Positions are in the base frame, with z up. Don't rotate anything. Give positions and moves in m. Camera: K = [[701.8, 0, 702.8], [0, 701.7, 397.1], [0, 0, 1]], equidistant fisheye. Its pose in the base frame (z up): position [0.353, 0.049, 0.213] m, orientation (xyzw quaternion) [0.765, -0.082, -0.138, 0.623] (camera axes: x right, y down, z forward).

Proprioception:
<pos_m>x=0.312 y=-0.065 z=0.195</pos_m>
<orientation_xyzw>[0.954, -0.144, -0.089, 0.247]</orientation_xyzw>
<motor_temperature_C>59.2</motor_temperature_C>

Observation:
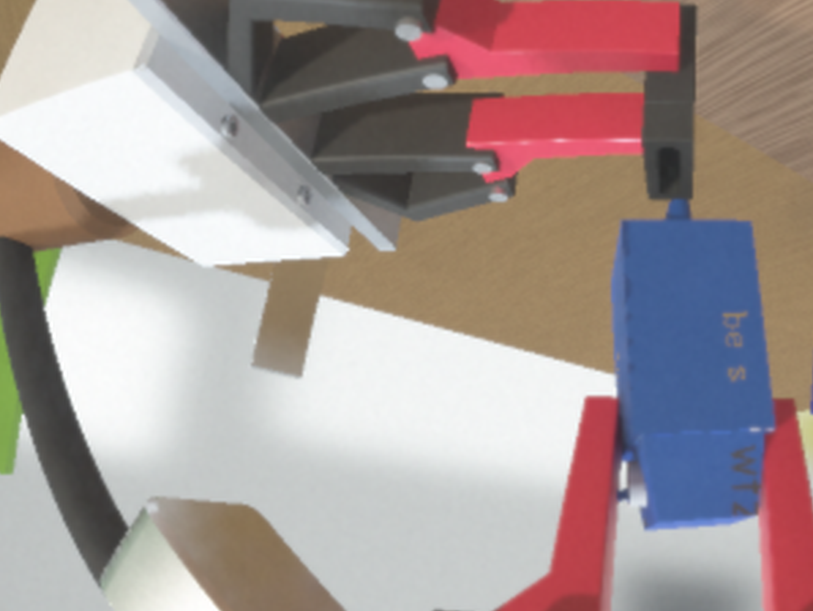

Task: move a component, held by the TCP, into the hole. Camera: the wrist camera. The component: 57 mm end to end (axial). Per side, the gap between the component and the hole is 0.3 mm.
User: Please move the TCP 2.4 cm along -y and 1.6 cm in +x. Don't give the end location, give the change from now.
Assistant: x=0.016 y=-0.024 z=0.000
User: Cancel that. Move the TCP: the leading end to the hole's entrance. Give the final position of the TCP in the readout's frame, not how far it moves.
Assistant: x=0.312 y=-0.060 z=0.187
